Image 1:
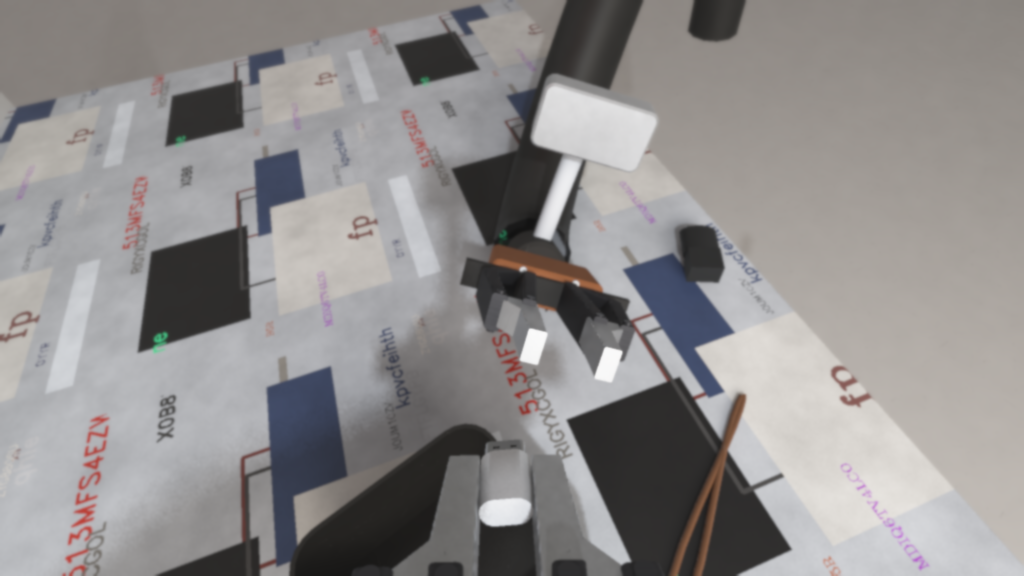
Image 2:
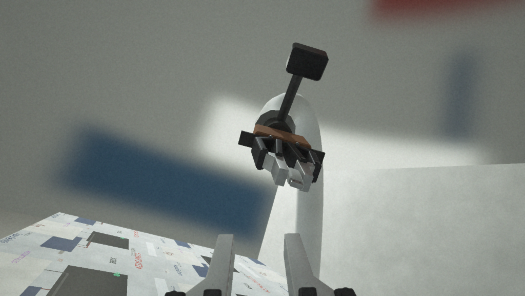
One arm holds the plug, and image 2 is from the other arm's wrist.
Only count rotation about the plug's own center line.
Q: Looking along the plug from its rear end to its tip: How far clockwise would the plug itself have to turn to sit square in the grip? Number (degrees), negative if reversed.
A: +5
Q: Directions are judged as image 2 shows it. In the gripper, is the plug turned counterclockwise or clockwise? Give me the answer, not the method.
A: Clockwise
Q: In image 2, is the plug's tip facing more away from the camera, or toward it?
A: Toward
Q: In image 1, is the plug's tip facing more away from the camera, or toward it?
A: Away
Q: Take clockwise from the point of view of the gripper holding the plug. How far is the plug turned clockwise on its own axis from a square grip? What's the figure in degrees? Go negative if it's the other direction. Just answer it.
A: -5
